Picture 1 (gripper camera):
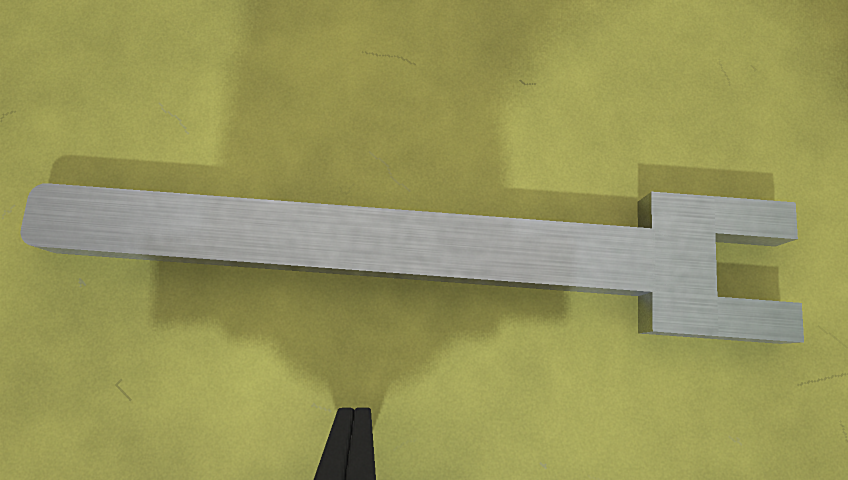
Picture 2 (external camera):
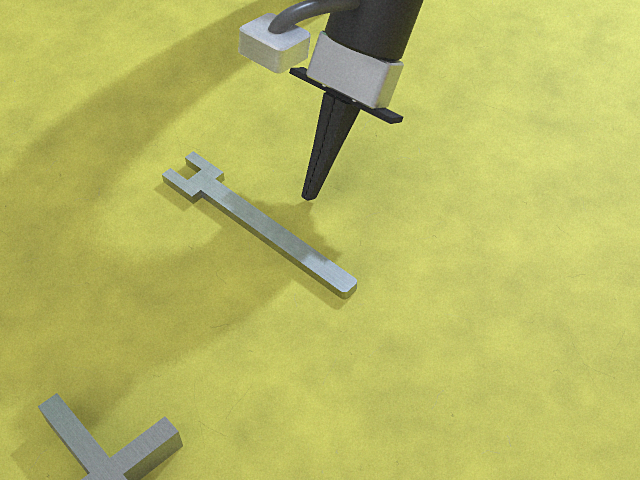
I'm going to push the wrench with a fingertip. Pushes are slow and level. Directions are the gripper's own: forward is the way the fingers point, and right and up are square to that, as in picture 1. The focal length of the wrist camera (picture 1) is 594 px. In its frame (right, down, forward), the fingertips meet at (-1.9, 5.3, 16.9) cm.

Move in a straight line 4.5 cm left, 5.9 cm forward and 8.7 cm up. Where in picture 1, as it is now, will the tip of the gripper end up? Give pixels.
(218, 85)

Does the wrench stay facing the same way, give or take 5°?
No

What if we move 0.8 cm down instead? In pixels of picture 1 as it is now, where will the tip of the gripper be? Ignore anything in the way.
(356, 447)

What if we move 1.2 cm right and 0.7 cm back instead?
(397, 442)

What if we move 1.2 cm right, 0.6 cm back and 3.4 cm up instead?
(395, 330)
